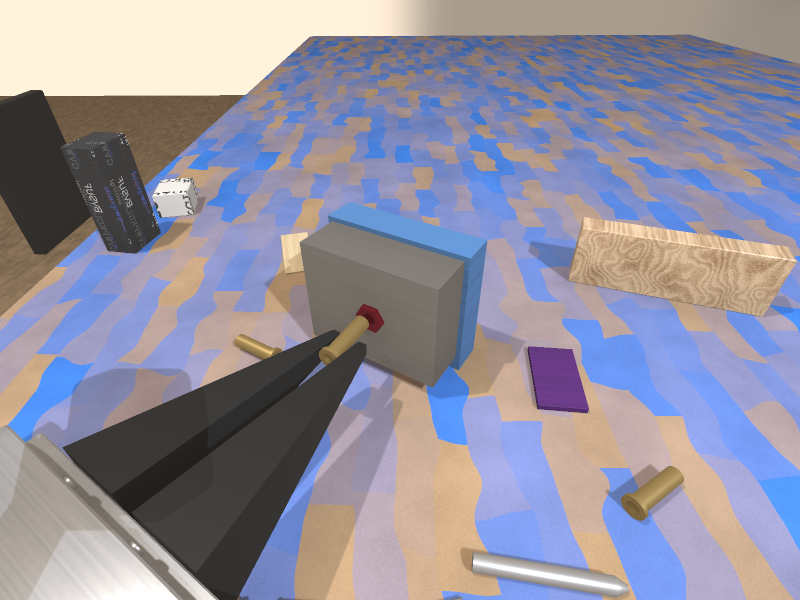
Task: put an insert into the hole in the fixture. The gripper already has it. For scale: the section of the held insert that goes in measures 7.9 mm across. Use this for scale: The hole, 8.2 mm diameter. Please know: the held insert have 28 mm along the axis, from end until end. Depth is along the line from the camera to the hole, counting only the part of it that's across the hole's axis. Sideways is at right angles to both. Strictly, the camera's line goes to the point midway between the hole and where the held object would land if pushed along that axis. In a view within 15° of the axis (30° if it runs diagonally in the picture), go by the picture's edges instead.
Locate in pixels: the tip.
(362, 322)
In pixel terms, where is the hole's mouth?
(368, 320)
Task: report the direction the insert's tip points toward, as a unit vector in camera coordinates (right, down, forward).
[0.46, -0.54, 0.71]
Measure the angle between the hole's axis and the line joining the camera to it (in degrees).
52.0
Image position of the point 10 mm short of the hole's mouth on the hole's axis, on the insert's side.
(356, 331)
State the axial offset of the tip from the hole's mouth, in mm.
5.1
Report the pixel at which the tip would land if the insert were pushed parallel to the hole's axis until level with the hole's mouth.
(368, 316)
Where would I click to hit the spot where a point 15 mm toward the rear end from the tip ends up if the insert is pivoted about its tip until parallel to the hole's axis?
(343, 340)
